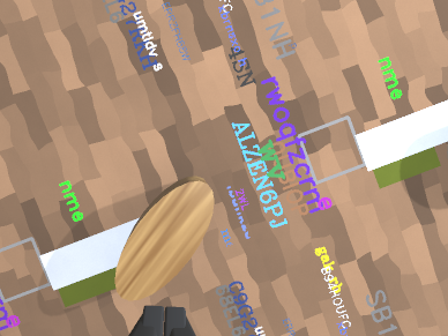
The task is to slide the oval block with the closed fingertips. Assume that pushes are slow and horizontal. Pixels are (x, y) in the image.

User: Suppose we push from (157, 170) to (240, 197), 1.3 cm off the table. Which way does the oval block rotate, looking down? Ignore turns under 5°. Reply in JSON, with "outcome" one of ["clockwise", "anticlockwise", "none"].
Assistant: {"outcome": "clockwise"}
